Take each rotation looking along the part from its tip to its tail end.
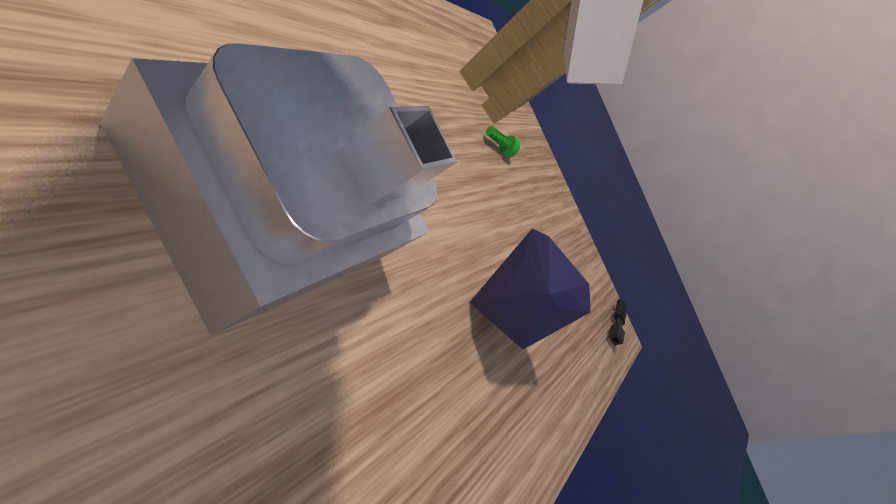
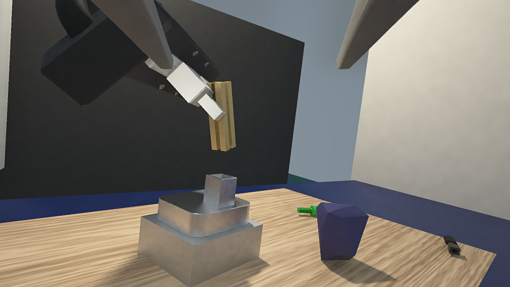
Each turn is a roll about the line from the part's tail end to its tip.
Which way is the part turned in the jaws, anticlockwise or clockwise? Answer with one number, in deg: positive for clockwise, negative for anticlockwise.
-25

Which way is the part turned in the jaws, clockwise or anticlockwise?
anticlockwise
